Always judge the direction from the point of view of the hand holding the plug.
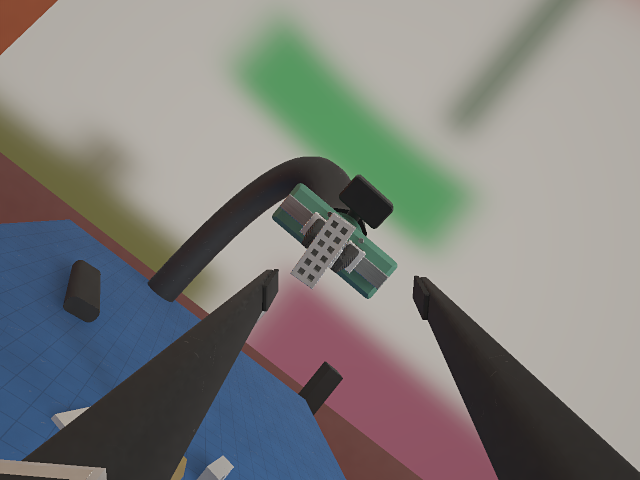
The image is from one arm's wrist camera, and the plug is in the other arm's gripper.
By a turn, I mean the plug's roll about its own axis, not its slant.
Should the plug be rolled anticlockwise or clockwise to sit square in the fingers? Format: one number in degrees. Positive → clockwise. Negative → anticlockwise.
-4.8
